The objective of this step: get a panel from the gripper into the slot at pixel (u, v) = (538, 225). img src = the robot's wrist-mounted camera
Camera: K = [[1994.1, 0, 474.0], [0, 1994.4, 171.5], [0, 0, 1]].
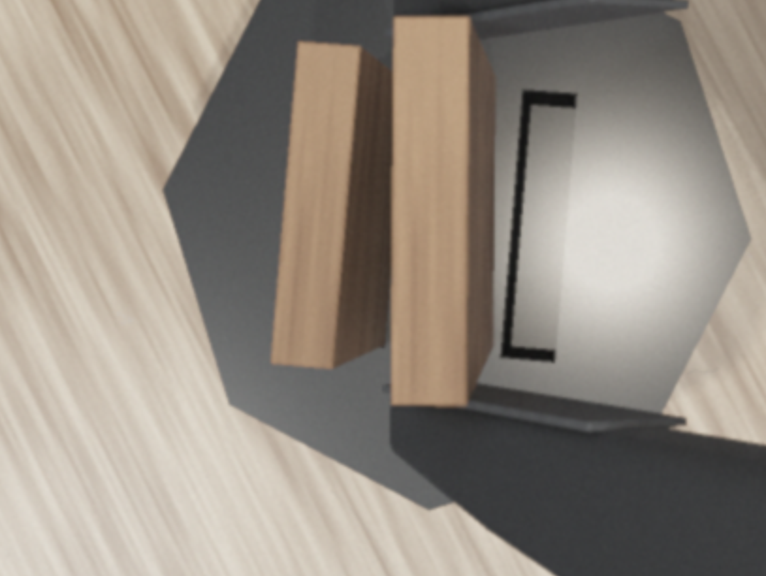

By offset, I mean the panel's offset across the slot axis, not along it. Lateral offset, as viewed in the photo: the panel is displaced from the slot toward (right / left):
Left
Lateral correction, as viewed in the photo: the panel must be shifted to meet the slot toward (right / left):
Right
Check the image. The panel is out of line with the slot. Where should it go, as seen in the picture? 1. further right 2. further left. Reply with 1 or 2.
1
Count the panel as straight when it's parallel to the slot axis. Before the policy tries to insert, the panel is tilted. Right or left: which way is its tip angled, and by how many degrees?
Left, 2 degrees
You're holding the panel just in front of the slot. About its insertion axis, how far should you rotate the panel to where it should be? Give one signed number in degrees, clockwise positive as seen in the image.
+4°
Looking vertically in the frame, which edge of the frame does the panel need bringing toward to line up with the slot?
The bottom edge
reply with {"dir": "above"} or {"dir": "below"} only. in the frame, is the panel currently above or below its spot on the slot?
{"dir": "above"}
